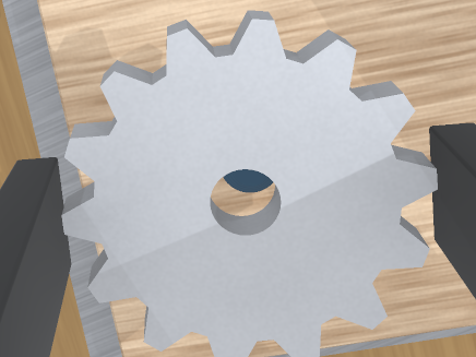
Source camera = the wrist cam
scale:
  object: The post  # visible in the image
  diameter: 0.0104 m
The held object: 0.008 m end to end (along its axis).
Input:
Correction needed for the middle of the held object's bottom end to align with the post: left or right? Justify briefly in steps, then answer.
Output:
Leading end at (241, 184), post at (251, 168)
Gap along the axis ≈ 6.5 mm
Pushed straight on, it lands at (238, 170)
Its miss has a component of 12.9 px left
Scale that way ≈ 5.9 px/mm
Offset = 12.9 / 5.9 = 2.2 mm
=> right
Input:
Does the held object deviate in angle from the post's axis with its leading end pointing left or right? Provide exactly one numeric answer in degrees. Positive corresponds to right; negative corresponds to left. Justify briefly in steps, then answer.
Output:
Leading end at (241, 184)
10 mm back along its center line: (246, 208)
If it were straight, that would be at (246, 208)
The difference has a component of 0.1 px right
At about 6.59 px/mm, that's 0.1 / 6.59 = 0.0 mm
Its back end leans asin(0.0 / 10) = 0° that way
=> 0
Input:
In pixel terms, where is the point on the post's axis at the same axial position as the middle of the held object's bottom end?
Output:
(254, 182)
